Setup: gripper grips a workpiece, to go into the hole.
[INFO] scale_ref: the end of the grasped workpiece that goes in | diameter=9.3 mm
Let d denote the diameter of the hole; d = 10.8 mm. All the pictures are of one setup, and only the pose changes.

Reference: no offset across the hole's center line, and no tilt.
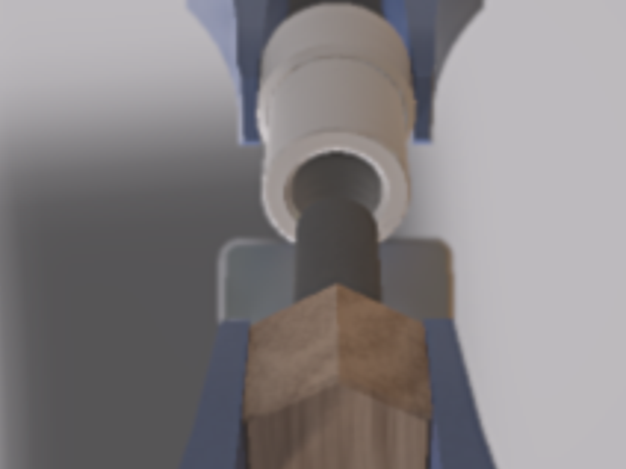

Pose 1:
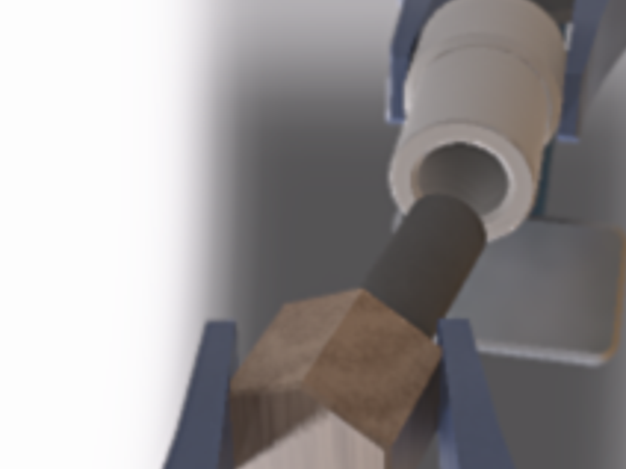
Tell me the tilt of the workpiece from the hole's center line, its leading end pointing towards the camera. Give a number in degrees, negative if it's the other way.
4.3
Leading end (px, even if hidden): (449, 223)
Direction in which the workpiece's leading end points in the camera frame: [0.40, -0.56, 0.73]

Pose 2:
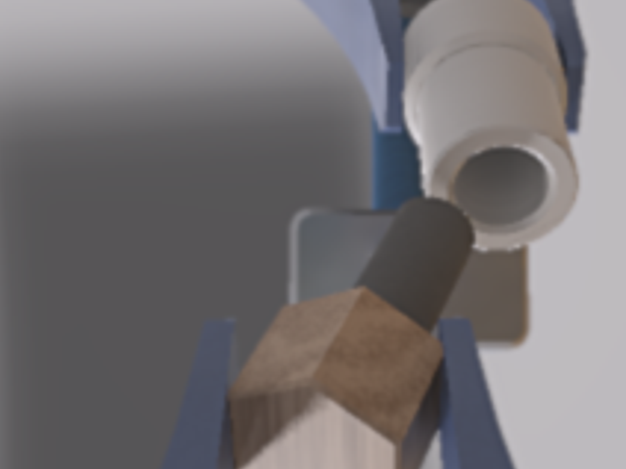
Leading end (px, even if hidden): (437, 226)
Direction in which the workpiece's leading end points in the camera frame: [0.34, -0.54, 0.77]

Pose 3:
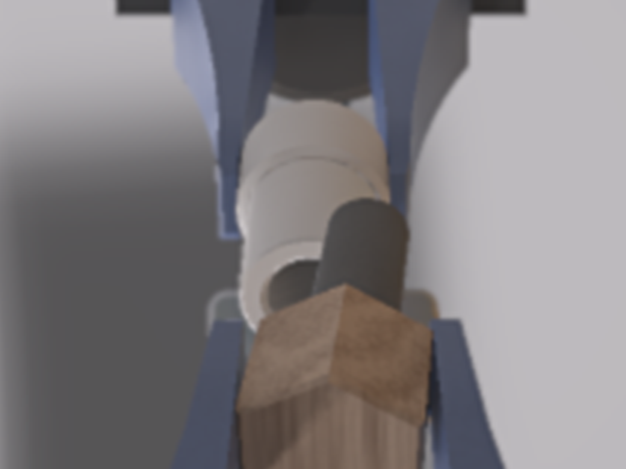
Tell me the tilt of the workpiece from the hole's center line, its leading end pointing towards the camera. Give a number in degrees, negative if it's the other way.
-0.1
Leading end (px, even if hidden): (369, 228)
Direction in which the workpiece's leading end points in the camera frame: [0.10, -0.54, 0.84]

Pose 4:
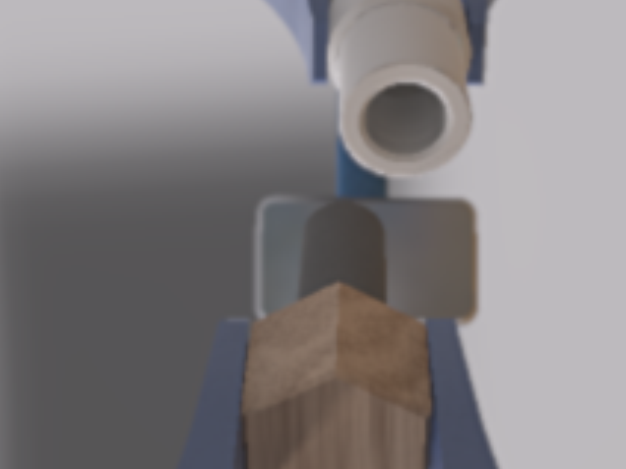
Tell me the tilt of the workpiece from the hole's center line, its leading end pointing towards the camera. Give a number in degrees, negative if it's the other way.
-1.8
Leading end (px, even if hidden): (344, 232)
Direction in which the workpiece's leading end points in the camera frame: [0.01, -0.51, 0.86]
